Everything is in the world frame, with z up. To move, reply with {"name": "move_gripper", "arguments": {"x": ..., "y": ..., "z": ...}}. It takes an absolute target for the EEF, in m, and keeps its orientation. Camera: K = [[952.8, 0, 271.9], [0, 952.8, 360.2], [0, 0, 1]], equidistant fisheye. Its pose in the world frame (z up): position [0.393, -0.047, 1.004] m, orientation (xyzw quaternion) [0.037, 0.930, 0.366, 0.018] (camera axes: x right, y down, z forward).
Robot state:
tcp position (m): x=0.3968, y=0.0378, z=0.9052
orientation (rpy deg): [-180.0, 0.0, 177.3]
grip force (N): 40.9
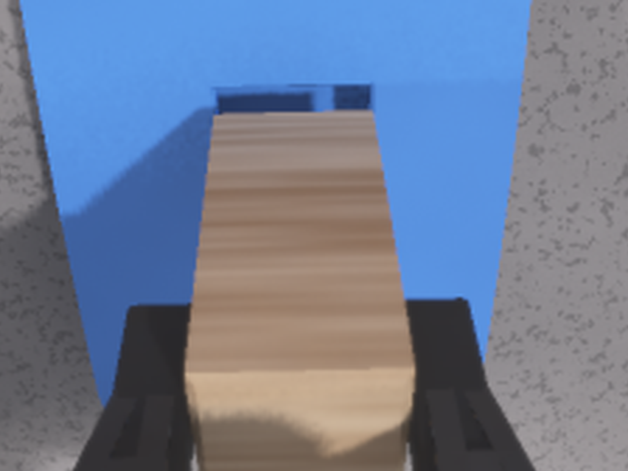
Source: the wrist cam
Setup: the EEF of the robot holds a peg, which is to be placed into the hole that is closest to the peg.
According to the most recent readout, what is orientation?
[-180.0, 0.0, 177.3]
